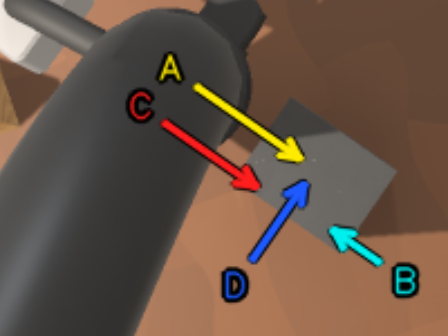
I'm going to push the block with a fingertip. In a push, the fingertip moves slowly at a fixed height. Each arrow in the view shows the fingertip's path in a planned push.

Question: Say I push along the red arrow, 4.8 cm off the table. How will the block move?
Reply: It slides, and turns counterclockwise by about 10° (seen from above).
